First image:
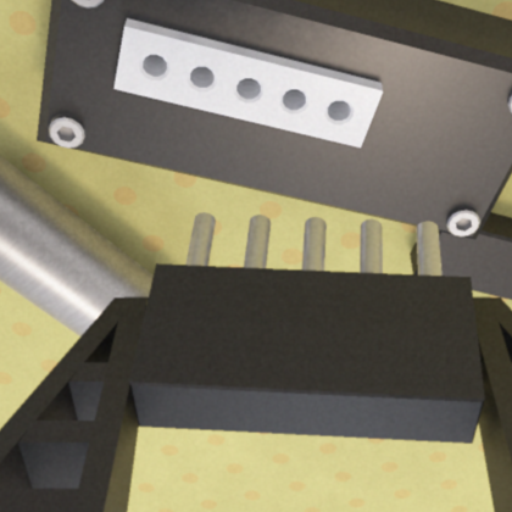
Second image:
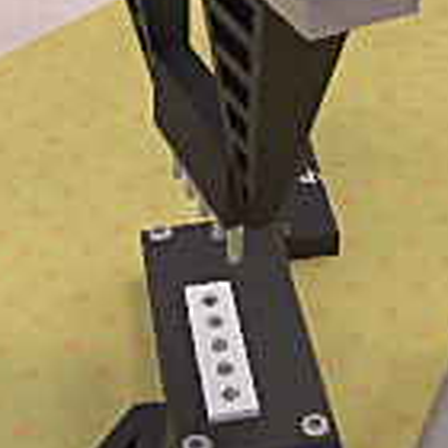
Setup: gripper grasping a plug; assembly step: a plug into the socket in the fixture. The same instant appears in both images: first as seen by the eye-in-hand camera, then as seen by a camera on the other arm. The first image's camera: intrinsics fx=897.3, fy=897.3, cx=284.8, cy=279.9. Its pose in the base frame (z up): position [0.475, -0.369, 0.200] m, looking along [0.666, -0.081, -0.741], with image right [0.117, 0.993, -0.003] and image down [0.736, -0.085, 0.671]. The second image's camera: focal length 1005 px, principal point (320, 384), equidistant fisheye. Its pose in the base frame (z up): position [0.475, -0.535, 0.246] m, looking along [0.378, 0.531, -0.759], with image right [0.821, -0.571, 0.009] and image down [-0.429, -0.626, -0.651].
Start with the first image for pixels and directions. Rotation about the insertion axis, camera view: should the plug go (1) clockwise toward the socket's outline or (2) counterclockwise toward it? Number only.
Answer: 1
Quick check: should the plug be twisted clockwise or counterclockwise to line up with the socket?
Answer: clockwise
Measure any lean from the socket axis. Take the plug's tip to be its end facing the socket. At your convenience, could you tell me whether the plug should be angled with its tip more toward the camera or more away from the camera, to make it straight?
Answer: Away
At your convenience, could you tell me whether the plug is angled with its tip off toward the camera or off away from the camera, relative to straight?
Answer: Toward
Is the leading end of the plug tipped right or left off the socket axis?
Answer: Right
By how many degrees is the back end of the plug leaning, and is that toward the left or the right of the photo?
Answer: 3°, toward the left.
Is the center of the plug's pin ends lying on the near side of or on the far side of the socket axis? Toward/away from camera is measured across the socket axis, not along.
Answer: Far side
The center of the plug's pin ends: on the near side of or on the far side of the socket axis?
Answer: Far side
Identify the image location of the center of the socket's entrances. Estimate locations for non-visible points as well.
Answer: (248, 90)
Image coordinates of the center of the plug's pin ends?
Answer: (315, 224)
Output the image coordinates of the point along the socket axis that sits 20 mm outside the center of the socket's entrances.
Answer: (244, 157)
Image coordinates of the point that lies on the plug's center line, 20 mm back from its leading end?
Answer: (309, 330)
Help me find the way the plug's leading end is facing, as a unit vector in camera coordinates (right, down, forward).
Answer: [0.06, -0.72, 0.69]
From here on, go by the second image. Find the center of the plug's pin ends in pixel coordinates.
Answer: (204, 214)
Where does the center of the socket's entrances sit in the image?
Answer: (219, 344)
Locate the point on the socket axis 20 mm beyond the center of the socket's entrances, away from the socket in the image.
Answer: (213, 285)
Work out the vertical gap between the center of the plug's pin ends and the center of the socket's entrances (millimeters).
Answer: 32.1
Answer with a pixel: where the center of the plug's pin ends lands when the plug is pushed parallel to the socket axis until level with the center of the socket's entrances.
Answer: (213, 312)
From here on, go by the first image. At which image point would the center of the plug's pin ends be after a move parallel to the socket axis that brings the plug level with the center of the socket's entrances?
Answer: (311, 107)
